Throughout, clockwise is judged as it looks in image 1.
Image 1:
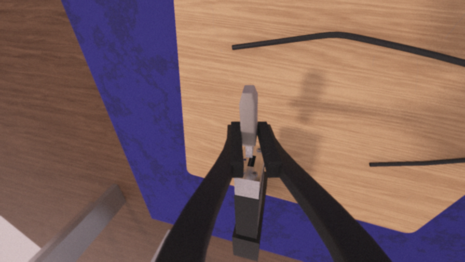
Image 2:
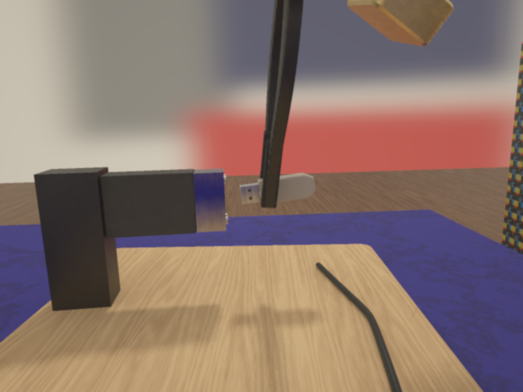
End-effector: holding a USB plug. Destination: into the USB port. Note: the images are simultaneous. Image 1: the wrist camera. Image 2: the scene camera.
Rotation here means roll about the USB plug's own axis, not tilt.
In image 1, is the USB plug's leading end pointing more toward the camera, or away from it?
Away
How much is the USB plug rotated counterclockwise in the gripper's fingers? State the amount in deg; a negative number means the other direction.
-11
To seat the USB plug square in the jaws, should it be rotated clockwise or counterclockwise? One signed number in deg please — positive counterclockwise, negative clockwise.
11
